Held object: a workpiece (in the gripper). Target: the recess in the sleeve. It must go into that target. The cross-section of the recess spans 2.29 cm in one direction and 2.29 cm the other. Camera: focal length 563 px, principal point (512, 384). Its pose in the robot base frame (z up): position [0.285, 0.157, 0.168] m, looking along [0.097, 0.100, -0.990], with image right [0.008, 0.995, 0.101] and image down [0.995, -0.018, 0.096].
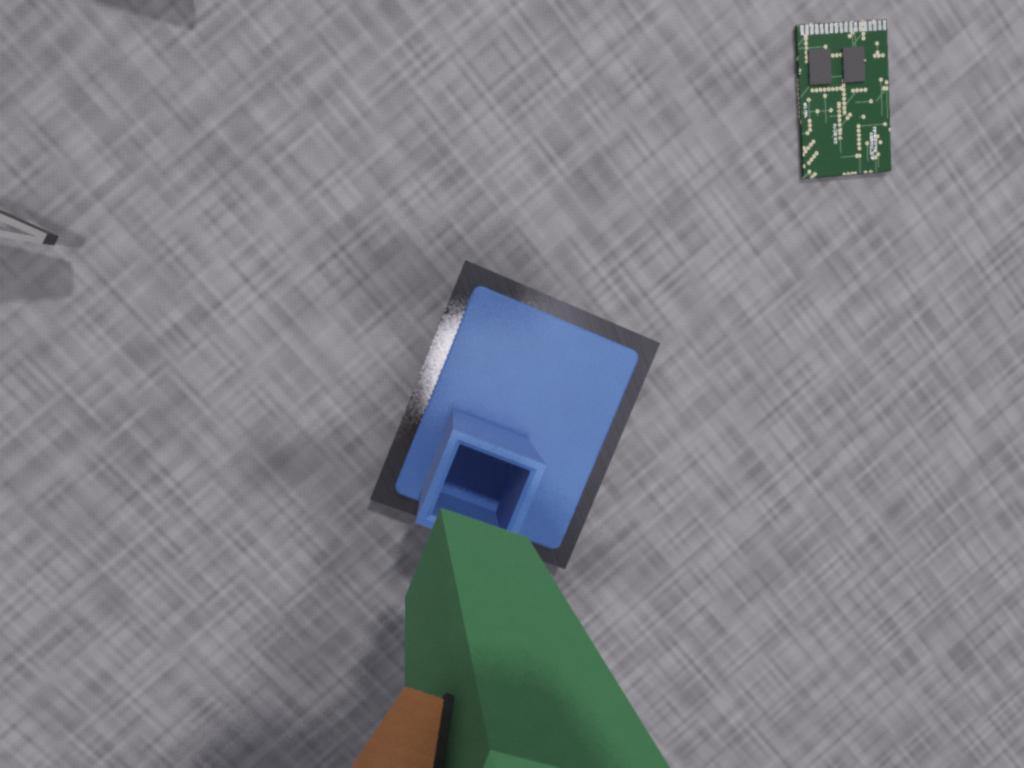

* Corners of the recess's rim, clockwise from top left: (459, 444), (531, 471), (502, 542), (430, 516)
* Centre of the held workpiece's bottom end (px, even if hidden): (466, 565)
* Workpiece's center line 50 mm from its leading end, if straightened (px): (475, 727)
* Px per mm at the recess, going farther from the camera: 3.3
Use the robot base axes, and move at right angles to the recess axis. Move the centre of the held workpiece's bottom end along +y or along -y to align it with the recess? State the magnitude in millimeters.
+y, 5.3 mm
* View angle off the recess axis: 17°
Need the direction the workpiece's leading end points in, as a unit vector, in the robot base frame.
[0.02, -0.08, -1.00]
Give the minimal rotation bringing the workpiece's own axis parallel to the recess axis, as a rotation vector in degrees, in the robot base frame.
[5, 1, 0]
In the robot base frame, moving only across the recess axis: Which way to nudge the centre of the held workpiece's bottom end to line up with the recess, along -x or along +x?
-x
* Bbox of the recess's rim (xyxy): [430, 444, 531, 542]
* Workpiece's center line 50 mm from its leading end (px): (507, 716)
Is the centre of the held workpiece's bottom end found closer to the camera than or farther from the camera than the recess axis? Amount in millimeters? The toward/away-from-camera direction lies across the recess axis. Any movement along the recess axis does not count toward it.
Farther, 1.6 mm
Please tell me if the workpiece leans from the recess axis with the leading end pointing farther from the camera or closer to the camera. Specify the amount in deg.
Farther, 1°
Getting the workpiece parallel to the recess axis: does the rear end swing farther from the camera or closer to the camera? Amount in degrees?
Farther, 1°
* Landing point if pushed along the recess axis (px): (463, 501)
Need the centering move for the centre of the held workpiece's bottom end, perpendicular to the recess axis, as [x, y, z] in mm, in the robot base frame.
[-2.1, 5.3, 0.0]
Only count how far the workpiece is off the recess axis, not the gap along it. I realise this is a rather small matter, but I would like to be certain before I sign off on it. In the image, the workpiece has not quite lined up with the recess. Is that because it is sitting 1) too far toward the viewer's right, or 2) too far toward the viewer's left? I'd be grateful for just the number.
2
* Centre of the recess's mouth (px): (481, 493)
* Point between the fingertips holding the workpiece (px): (519, 751)
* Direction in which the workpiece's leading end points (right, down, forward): [-0.18, -0.07, 0.98]
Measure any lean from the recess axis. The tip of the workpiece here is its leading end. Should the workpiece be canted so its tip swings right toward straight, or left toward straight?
Right
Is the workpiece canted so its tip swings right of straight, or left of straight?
Left
